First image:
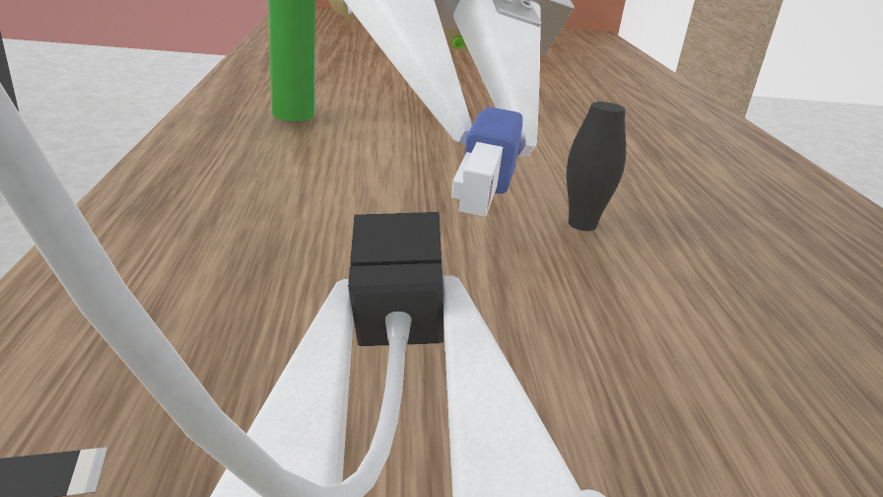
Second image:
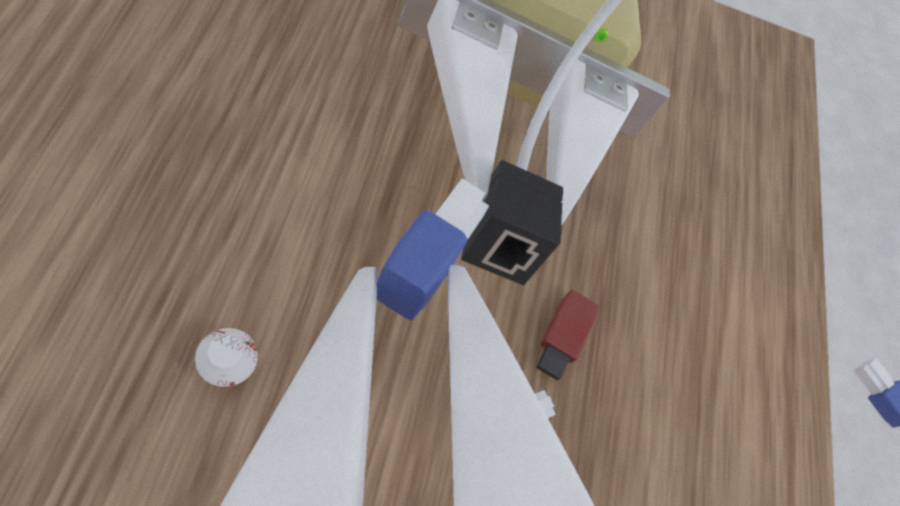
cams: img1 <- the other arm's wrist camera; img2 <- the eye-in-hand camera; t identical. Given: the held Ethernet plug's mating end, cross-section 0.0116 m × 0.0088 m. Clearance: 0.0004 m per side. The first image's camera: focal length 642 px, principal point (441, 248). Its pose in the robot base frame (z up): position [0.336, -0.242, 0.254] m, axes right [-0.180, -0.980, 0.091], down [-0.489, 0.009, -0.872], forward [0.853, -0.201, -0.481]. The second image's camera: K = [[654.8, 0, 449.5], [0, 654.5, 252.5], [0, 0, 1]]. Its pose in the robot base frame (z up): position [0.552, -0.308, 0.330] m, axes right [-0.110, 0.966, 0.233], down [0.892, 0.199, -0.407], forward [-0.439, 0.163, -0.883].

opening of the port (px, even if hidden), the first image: (399, 243)
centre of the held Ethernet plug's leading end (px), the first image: (474, 194)
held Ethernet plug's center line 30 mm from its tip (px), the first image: (497, 139)
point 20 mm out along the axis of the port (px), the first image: (399, 191)
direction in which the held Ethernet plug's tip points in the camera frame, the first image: [-0.25, 0.56, -0.79]
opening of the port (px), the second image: (509, 252)
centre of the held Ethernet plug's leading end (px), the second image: (467, 199)
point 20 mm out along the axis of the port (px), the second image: (501, 311)
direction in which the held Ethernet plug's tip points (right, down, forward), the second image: [0.46, -0.67, 0.58]
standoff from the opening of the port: 1.8 mm
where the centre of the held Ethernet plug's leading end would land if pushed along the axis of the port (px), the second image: (468, 194)
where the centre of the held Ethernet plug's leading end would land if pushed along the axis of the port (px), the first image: (475, 199)

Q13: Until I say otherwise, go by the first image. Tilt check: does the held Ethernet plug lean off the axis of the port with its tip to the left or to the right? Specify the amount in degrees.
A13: left, 16°

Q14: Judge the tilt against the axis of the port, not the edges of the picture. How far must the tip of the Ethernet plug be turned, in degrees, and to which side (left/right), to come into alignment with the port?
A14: 16 degrees, right

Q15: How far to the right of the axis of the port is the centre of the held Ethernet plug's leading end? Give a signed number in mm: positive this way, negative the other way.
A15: +18.6

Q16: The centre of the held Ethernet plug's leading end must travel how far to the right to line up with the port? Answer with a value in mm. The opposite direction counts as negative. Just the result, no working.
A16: -18.6

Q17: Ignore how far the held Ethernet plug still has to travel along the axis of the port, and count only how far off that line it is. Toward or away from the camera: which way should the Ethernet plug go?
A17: Away from the camera

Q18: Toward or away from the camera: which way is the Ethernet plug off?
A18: Toward the camera

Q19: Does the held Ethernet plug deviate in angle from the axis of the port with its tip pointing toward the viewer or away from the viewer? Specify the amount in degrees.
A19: toward, 10°

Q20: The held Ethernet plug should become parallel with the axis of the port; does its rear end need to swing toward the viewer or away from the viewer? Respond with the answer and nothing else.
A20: toward

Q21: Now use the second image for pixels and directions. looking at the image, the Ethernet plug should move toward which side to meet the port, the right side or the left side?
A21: the right side
